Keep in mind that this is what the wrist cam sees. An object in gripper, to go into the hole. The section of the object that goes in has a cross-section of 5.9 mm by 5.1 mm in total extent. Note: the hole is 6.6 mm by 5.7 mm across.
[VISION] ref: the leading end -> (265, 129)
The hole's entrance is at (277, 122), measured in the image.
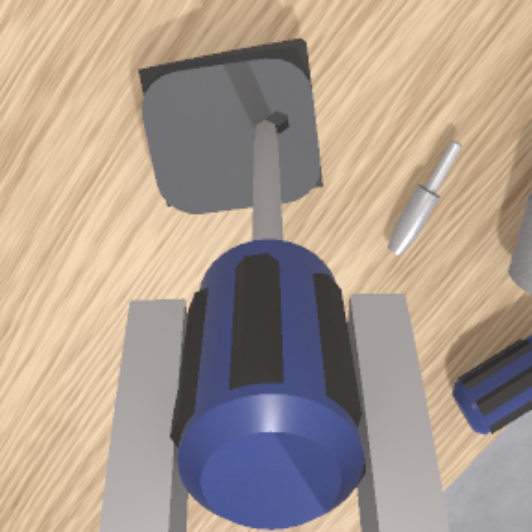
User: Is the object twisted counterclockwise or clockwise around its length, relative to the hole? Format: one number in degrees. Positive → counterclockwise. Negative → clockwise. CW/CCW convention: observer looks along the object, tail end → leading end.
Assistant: -6

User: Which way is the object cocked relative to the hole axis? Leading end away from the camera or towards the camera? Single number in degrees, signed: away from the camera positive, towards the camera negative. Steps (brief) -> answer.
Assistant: Leading end at (265, 129)
50 mm back along its center line: (267, 208)
If it were straight, that would be at (267, 208)
The difference has a component of 0.0 px away from the camera
At about 4.42 px/mm, that's 0.0 / 4.42 = 0.0 mm
Its tail end leans asin(0.0 / 50) = 0° that way
Final answer: 0

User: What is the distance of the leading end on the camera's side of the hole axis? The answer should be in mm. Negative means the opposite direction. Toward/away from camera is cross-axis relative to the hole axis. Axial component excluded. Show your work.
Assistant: Leading end at (265, 129), hole at (277, 122)
Gap along the axis ≈ 1.0 mm
Pushed straight in, it lands at (265, 128)
Its miss has a component of 5.6 px away from the camera
Scale that way ≈ 3.53 px/mm
Offset = 5.6 / 3.53 = 1.6 mm
Final answer: -1.6
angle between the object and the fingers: 12°
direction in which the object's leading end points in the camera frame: [0.00, -0.60, 0.80]
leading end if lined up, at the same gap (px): (277, 123)
